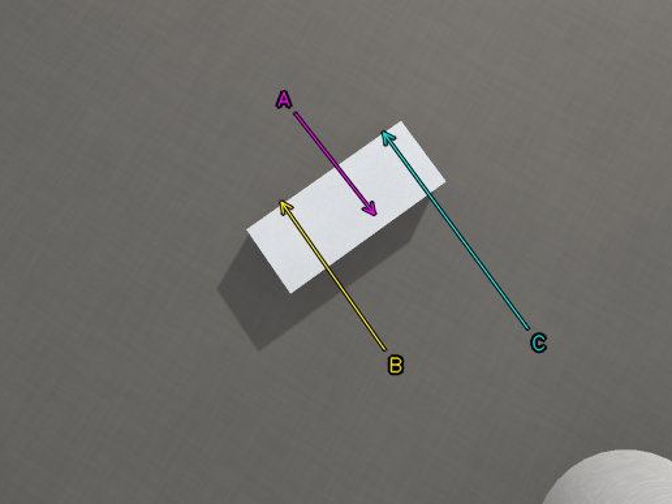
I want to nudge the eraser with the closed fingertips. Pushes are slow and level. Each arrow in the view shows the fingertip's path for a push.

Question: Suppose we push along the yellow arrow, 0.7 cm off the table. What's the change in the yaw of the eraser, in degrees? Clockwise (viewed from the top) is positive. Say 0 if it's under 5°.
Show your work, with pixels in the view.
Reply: The push goes from [384, 349] to [281, 202].
In the view, it goes mostly up.
The center of mass is at [345, 206].
The push's line passes left of the center of mass.
Pushing up, left of the center of mass, turns it clockwise.
Answer: 43
